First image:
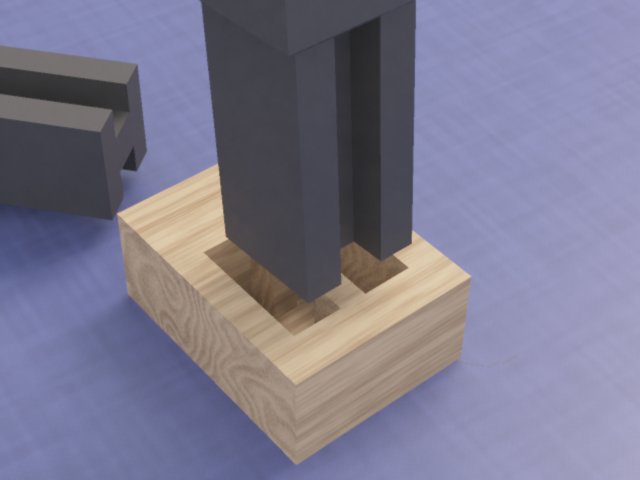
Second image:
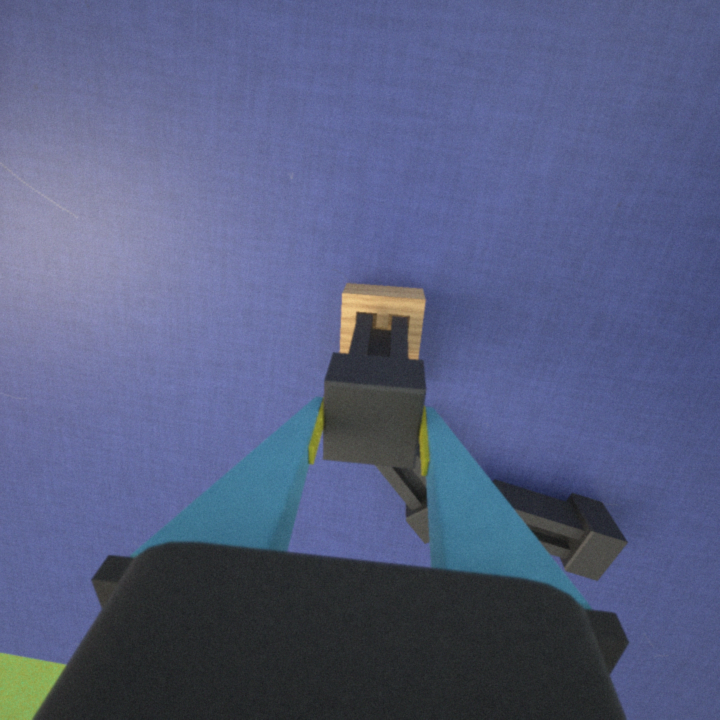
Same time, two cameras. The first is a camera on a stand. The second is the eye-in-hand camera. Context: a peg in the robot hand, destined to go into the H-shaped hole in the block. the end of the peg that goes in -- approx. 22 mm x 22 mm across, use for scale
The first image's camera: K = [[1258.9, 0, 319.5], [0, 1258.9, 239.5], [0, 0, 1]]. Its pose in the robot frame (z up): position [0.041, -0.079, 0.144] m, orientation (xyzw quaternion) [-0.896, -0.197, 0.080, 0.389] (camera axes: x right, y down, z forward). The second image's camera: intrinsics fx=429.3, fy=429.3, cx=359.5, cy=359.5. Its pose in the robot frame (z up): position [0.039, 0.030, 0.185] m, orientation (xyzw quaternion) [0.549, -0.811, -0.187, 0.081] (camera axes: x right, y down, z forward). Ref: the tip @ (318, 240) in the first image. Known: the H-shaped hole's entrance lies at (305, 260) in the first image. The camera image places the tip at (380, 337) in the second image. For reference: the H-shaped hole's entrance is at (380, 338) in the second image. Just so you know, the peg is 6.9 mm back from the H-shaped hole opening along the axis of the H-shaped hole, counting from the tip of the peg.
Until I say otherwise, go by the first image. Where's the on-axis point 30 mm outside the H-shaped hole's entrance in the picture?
(306, 121)
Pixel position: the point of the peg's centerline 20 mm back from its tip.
(313, 141)
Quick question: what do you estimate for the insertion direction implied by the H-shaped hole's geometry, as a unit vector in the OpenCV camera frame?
[-0.01, 0.73, 0.68]
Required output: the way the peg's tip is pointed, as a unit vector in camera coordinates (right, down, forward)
[0.03, 0.77, 0.64]
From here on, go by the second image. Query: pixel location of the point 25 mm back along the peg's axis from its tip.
(378, 363)
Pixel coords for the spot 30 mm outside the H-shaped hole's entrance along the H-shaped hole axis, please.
(378, 364)
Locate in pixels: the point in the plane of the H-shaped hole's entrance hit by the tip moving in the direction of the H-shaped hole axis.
(381, 332)
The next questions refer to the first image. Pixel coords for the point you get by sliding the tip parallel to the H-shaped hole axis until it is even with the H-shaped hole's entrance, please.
(317, 269)
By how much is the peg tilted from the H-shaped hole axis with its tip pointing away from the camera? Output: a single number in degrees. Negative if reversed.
-4
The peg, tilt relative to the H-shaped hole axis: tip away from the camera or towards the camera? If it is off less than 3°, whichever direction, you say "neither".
Towards
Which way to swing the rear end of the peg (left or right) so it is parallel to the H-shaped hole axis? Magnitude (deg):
2° right
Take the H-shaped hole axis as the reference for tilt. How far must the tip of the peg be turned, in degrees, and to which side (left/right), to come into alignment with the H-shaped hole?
2 degrees, left
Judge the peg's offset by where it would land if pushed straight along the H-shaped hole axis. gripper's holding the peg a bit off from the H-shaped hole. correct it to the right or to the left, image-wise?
to the left
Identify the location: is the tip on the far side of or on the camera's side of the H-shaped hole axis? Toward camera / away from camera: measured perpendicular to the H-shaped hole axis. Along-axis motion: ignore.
Camera's side
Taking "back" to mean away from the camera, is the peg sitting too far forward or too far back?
too far forward
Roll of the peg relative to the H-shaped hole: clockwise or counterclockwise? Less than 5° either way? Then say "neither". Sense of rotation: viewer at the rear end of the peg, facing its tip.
neither
